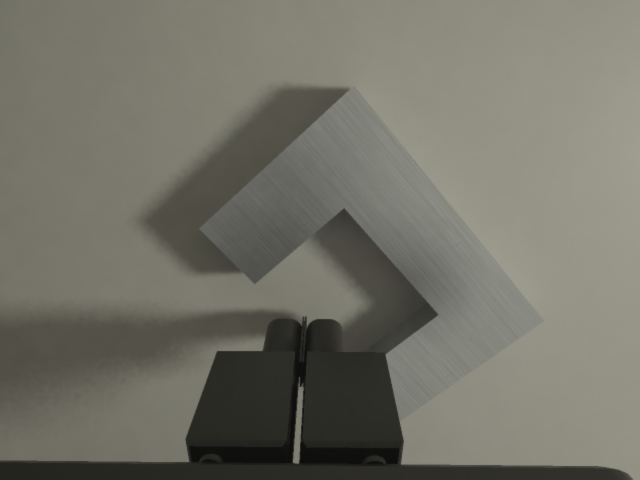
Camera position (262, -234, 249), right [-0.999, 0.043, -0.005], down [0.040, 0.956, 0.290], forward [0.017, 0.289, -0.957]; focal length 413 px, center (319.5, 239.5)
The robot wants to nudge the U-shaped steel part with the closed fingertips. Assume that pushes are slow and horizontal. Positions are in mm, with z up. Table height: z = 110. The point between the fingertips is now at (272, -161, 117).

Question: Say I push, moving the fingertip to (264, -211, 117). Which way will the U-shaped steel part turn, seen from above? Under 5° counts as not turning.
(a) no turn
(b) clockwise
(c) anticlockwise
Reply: b
